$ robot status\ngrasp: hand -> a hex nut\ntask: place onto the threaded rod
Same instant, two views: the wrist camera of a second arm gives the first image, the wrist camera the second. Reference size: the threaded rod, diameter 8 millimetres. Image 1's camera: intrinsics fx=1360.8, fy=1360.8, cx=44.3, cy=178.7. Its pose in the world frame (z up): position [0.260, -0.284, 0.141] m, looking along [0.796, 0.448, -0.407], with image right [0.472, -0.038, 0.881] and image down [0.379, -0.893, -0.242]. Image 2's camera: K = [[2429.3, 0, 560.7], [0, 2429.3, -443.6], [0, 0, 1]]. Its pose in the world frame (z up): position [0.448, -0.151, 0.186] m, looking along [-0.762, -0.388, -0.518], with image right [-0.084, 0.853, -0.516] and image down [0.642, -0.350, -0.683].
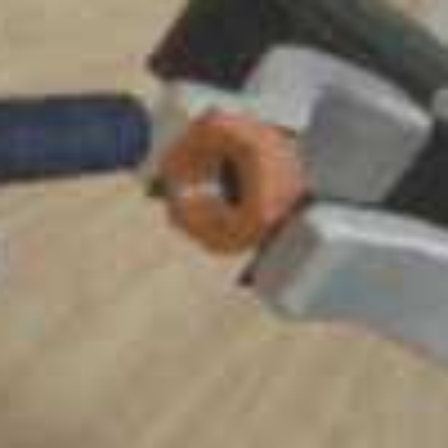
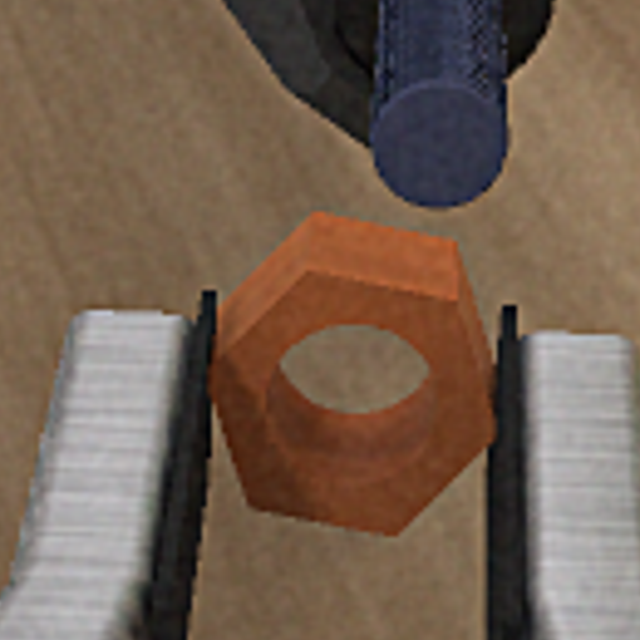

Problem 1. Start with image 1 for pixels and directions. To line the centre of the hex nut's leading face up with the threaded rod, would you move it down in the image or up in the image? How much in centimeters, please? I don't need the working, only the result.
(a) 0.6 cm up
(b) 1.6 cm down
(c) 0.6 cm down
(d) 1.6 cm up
a

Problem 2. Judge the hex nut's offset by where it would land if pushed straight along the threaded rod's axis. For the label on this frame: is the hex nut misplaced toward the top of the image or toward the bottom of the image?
Bottom

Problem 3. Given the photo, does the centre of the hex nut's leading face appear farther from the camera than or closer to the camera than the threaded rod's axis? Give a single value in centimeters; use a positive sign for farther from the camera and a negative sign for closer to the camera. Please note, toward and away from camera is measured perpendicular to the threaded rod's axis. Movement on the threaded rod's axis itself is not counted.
0.0
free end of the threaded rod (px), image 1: (124, 131)
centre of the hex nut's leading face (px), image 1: (210, 186)
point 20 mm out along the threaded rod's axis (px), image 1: (251, 121)
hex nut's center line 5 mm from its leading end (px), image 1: (240, 182)
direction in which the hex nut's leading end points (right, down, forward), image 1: [-0.71, 0.09, -0.69]
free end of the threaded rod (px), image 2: (439, 147)
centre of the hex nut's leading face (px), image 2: (356, 337)
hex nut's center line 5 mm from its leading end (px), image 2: (353, 386)
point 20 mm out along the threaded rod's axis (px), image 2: (437, 320)
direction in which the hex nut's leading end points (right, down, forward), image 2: [-0.05, -0.17, 0.98]
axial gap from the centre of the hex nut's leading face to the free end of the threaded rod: 1.3 cm
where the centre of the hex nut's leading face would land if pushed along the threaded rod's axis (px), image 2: (365, 227)
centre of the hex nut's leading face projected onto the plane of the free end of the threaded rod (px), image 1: (127, 197)

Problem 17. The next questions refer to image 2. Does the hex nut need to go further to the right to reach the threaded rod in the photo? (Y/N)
Y
